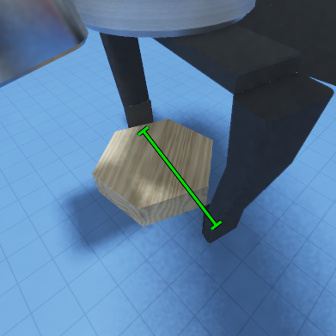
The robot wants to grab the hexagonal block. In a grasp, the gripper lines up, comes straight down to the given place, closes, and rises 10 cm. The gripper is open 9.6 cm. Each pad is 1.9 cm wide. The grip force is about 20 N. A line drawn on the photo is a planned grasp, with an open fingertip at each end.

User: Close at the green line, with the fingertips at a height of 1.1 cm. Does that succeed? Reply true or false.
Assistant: true
